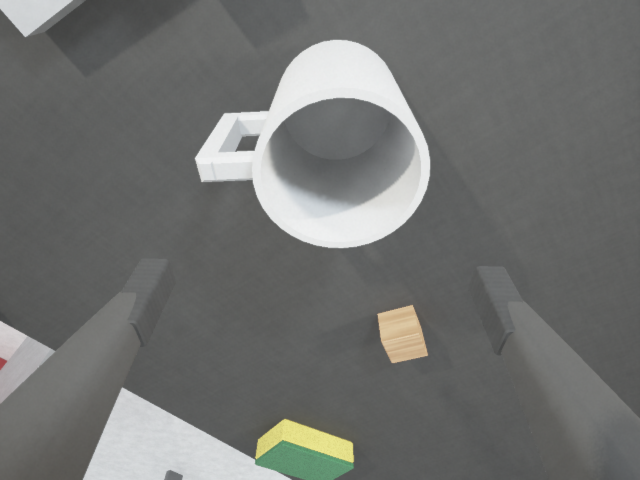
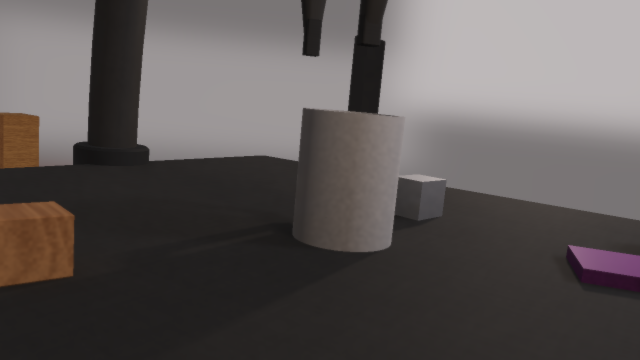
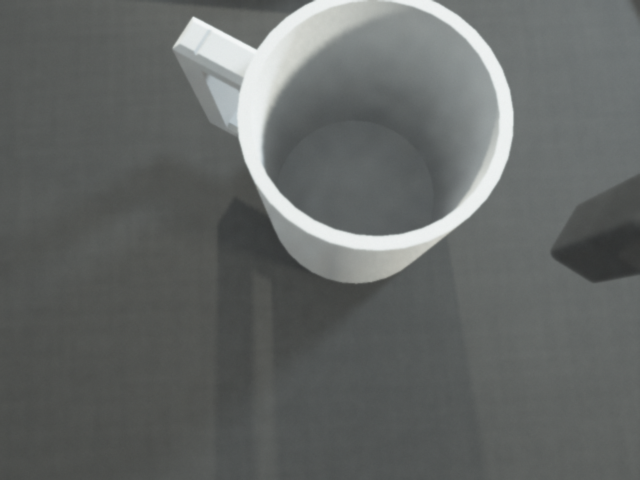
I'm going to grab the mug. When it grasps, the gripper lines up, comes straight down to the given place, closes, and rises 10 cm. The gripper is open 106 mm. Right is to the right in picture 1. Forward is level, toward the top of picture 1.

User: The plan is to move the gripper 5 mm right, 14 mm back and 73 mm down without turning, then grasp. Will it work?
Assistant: No.

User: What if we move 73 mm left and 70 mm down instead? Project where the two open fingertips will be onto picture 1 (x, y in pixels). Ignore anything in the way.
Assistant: (76, 176) and (284, 180)

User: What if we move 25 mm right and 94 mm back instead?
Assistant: (266, 409) and (475, 414)
